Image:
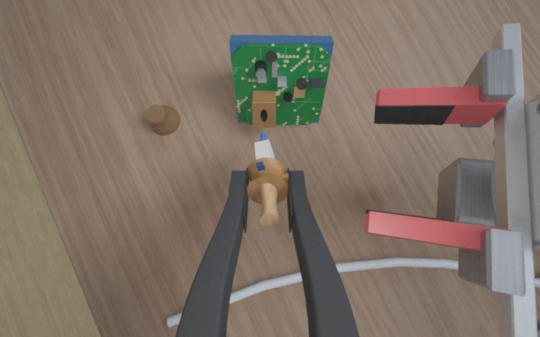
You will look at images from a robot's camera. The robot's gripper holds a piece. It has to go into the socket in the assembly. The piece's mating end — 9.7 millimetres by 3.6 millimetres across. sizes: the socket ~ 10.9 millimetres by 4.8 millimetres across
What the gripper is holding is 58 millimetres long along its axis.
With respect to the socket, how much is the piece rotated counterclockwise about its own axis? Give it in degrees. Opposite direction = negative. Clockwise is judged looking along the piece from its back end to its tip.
15

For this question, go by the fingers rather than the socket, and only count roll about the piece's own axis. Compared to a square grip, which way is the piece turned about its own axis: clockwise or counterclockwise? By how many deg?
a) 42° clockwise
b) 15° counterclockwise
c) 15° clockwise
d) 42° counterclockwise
b

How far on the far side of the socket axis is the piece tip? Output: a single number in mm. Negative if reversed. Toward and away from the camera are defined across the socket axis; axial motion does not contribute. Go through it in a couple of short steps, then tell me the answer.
Tip at [263, 136], socket at [263, 115]
Gap along the axis ≈ 19.8 mm
Pushed straight in, it lands at [264, 115]
Its miss has a component of 0.1 px farther from the camera
Scale that way ≈ 1.2 px/mm
Offset = 0.1 / 1.2 = 0.1 mm
=> 0.1

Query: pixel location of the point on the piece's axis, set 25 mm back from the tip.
[266, 167]

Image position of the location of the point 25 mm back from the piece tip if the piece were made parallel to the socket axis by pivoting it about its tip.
[263, 168]
